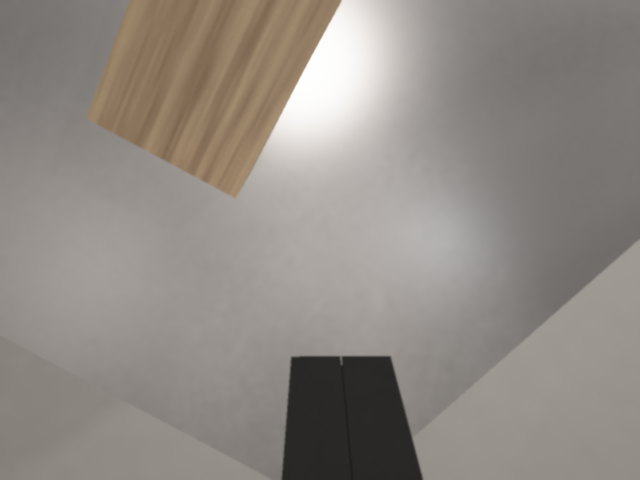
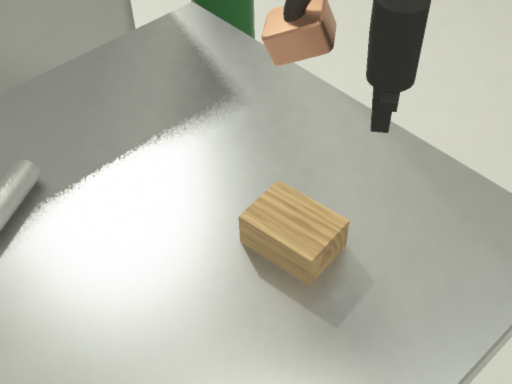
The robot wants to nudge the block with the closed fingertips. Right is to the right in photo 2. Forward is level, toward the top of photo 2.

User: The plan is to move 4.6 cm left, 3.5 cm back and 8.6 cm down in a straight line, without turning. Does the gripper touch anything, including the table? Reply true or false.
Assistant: true
